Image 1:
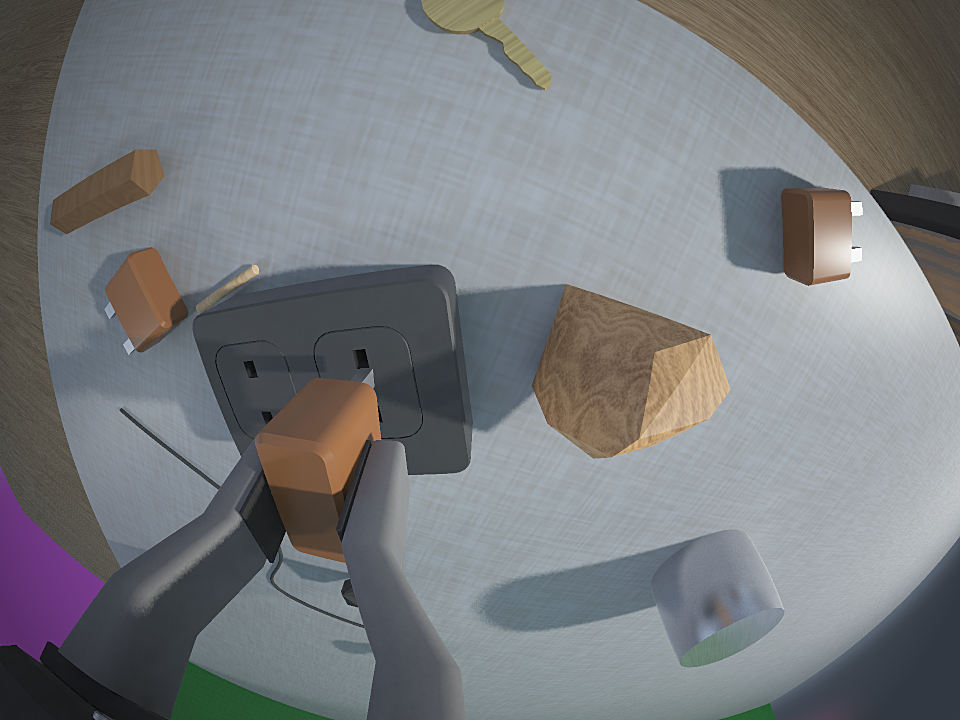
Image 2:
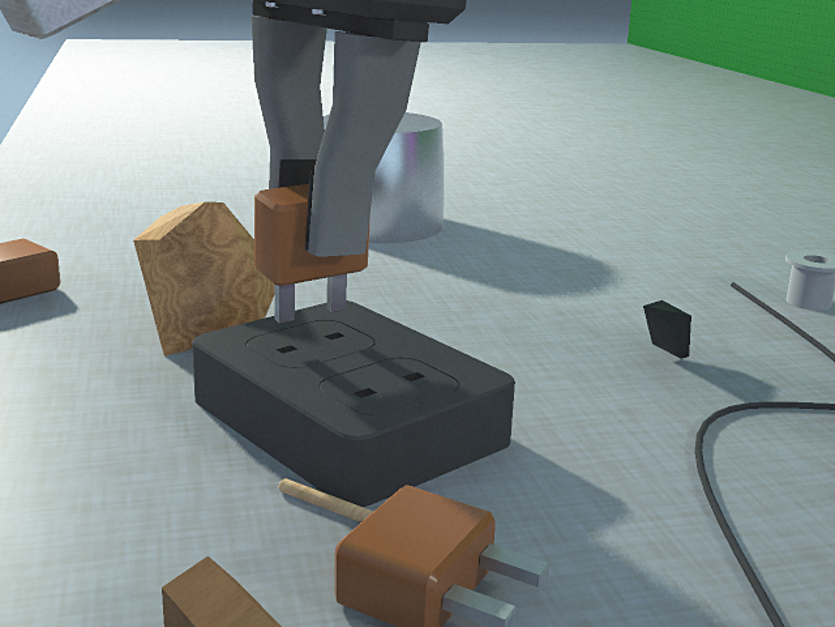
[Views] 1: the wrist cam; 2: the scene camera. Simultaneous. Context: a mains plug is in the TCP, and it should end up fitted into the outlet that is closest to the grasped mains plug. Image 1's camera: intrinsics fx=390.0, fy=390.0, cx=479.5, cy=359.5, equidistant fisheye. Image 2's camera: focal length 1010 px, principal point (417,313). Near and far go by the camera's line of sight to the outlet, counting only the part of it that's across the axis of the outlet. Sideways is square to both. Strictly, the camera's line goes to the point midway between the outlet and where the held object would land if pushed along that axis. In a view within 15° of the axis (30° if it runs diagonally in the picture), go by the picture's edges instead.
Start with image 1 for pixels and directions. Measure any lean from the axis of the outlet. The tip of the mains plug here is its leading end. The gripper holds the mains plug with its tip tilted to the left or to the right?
The tip is tilted to the right.
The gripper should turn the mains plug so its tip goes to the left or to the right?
So the tip goes to the left.
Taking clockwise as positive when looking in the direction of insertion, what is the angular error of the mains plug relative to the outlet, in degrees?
8°
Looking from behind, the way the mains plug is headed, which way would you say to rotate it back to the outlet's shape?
Counterclockwise.
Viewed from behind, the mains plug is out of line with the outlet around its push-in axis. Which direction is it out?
Clockwise
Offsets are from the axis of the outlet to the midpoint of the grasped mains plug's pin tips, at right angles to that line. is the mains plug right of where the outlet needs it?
yes
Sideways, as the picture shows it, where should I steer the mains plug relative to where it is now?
Further left
